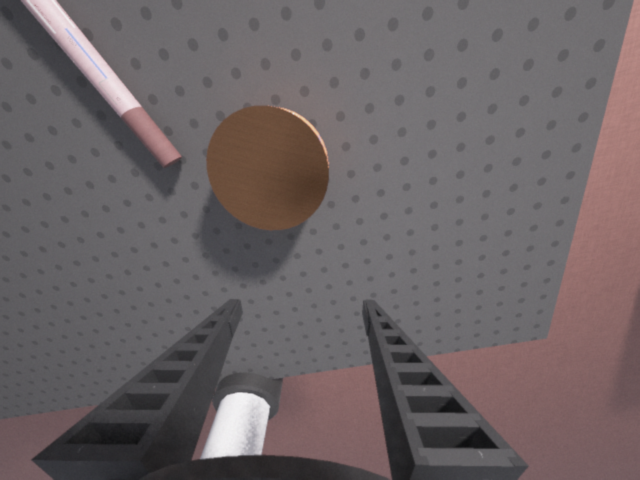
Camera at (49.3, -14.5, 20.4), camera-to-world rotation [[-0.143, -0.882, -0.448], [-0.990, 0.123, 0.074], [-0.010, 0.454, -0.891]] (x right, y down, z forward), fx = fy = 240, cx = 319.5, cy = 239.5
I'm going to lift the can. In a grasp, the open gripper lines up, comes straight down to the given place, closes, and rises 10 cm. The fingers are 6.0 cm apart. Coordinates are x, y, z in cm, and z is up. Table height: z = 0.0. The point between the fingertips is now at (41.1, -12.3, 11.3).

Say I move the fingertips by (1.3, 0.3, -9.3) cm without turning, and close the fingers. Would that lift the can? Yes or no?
No

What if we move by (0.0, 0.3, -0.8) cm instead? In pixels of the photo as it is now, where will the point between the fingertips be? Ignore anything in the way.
(298, 296)

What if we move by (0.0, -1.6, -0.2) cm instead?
(334, 299)

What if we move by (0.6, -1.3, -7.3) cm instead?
(325, 230)

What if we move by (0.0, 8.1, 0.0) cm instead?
(150, 322)

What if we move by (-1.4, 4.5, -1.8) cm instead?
(234, 310)

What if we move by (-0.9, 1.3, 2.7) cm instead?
(269, 372)

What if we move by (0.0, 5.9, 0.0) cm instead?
(189, 318)

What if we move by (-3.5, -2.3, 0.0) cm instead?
(353, 350)
